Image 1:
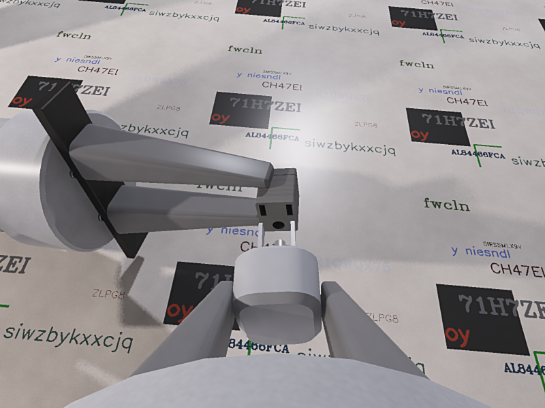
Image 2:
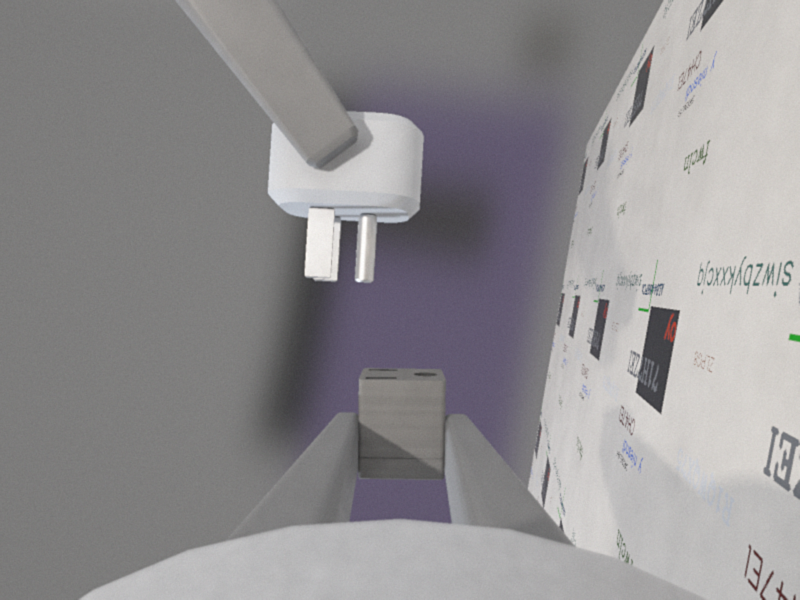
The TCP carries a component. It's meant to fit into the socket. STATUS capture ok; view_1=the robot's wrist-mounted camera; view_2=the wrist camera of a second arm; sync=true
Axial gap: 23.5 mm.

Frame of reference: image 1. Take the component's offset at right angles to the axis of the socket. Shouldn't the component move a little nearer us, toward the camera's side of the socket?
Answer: No
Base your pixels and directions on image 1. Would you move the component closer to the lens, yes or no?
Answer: No
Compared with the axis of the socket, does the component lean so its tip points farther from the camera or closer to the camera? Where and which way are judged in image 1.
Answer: closer
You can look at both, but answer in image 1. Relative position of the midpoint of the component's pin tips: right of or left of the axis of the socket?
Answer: right
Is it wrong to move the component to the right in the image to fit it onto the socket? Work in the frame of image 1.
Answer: Yes
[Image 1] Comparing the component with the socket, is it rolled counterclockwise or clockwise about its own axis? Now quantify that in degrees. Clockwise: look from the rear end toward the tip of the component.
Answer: clockwise, 1.0 degrees
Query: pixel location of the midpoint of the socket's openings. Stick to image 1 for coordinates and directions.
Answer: (277, 217)
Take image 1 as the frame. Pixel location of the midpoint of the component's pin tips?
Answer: (278, 233)
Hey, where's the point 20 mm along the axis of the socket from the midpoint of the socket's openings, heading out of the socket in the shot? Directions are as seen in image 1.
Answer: (274, 250)
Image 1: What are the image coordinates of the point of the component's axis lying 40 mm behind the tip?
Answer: (278, 326)
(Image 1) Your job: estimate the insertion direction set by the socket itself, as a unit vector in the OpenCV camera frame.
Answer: [0.07, -0.73, 0.68]
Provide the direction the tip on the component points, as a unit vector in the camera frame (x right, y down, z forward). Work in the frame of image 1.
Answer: [0.01, -0.75, 0.66]
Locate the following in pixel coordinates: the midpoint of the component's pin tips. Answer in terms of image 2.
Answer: (341, 280)
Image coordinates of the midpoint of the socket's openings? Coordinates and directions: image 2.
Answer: (402, 374)
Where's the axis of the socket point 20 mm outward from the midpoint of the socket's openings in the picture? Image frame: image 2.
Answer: (403, 295)
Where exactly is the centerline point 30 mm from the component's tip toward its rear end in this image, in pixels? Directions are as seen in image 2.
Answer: (348, 165)
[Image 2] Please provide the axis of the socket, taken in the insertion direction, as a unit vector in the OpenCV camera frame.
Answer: [-0.01, 1.00, 0.04]
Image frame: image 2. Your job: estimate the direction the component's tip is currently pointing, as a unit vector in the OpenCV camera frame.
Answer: [-0.06, 1.00, -0.02]
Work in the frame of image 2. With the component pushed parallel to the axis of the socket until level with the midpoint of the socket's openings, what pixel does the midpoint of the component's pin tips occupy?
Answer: (340, 370)
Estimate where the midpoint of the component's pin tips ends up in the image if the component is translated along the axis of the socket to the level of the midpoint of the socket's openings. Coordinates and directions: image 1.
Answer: (281, 193)
